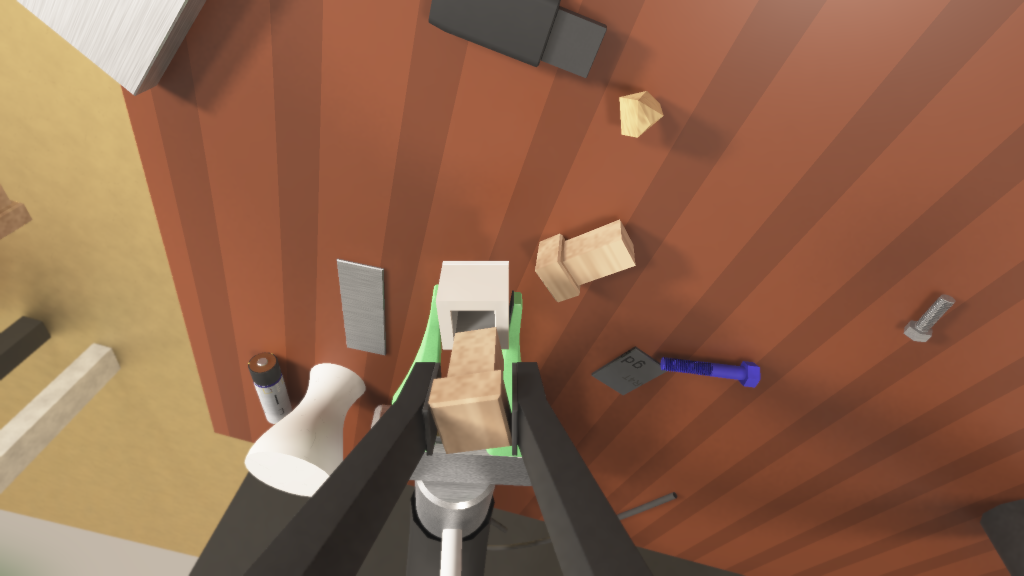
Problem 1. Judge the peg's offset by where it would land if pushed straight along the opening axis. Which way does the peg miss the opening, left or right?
right
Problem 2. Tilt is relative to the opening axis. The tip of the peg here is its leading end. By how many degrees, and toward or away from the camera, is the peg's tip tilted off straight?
11 degrees, away from the camera.
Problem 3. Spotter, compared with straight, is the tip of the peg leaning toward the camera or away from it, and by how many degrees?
Away from the camera, 11°
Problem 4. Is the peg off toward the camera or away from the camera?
away from the camera
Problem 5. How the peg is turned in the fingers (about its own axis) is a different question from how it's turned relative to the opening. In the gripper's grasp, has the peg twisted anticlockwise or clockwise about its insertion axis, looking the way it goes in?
Anticlockwise
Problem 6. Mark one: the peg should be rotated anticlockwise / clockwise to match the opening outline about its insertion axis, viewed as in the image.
clockwise
